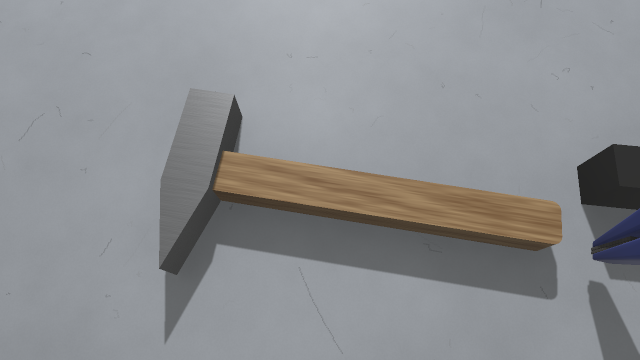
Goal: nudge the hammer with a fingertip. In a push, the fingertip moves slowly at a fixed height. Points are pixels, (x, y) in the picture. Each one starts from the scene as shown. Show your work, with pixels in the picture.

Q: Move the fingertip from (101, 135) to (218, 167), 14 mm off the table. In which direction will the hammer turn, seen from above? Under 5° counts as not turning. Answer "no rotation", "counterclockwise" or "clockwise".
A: Center of mass: (218, 168)
The line of the push goes through the center of mass.
That leaves almost no lever to turn it.
Answer: no rotation

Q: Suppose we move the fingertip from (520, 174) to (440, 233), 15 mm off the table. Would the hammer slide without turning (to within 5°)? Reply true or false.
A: Center of mass: (218, 168)
Looking along the push, its line passes 93 mm left of the center of mass.
Pushing on the left turns it clockwise.
Answer: false

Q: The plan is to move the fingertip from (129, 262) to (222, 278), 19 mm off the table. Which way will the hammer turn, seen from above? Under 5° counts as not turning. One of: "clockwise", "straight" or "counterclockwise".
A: Center of mass: (218, 168)
Looking along the push, its line passes 55 mm right of the center of mass.
Pushing on the right turns it counterclockwise.
Answer: counterclockwise
